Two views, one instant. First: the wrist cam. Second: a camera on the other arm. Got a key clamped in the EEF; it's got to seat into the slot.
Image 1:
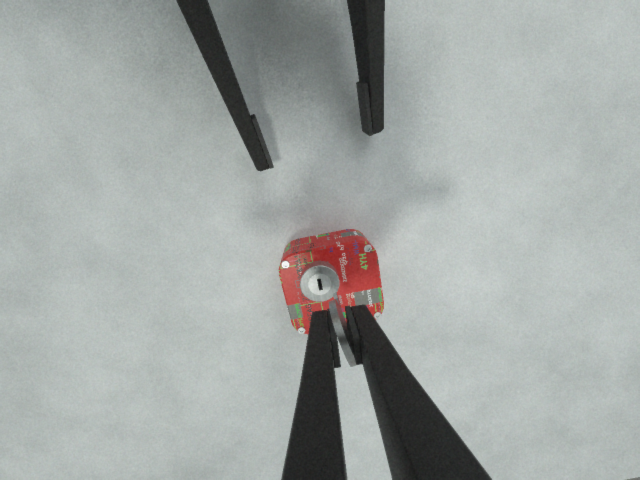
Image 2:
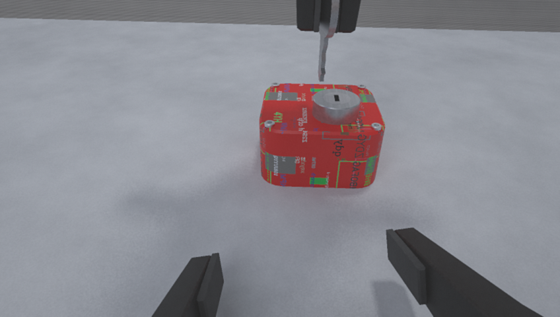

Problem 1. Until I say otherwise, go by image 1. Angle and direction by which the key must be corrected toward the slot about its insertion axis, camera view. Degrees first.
10° clockwise
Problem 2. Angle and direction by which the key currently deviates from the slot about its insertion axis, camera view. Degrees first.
10° counterclockwise
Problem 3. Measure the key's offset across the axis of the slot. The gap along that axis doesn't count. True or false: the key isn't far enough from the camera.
False
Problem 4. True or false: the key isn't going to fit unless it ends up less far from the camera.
True
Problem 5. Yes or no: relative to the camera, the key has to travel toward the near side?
Yes
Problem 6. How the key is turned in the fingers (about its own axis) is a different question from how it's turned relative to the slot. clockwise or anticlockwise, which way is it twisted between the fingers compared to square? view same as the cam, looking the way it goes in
anticlockwise
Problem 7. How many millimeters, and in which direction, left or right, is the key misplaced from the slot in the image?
8 mm, right
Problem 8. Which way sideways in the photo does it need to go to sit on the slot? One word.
left
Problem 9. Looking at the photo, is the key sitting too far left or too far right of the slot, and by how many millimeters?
Too far right, 8 mm
